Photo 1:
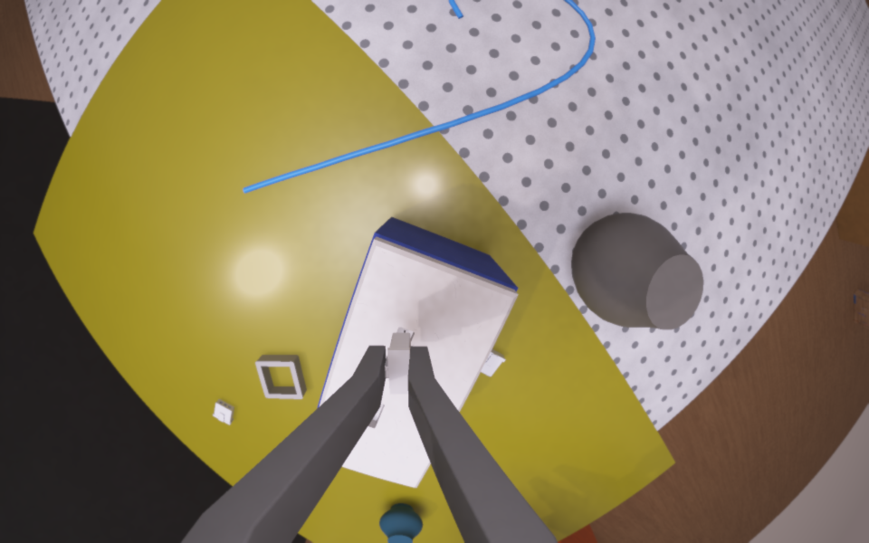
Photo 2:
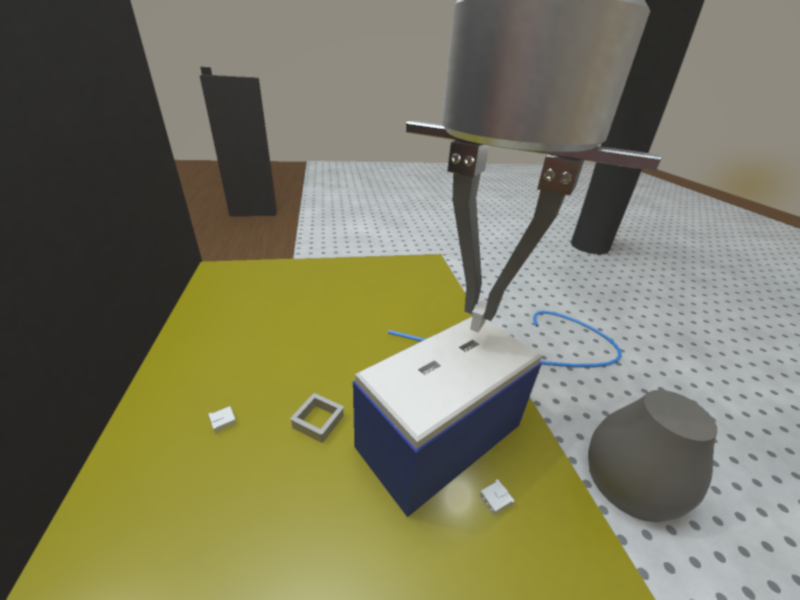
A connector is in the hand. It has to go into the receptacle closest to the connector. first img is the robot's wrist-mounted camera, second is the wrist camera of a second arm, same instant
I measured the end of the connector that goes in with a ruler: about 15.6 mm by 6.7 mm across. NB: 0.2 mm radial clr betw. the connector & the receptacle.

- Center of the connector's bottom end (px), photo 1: [402, 351]
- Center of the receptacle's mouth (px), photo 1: [400, 345]
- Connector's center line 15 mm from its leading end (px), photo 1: [399, 371]
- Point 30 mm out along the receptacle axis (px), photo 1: [394, 382]
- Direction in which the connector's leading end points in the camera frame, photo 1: [-0.02, -0.24, 0.97]
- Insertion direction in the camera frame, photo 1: [-0.02, -0.24, 0.97]
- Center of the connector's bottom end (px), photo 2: [477, 325]
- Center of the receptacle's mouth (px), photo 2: [469, 345]
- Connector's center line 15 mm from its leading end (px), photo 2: [481, 308]
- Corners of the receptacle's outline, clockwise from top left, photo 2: [458, 347], [472, 339], [479, 344], [465, 352]
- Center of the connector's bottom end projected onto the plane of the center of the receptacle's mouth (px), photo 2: [473, 342]
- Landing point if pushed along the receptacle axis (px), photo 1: [404, 334]
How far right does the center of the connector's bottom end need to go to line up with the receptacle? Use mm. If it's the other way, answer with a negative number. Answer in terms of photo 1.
-1.0
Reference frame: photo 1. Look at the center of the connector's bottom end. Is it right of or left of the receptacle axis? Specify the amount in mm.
Right, 1.0 mm
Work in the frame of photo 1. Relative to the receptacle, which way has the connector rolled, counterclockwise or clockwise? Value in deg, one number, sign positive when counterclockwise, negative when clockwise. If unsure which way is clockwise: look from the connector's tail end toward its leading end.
21
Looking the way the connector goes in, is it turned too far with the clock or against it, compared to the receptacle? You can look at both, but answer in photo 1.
Against it
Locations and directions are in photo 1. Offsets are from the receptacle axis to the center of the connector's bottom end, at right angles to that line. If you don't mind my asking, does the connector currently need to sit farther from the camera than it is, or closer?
farther
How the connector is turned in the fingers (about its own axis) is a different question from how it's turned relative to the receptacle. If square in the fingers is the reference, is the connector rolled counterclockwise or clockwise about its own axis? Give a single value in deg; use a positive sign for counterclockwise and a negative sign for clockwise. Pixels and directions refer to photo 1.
1
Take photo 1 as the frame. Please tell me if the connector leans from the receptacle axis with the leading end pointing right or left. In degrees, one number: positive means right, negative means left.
0
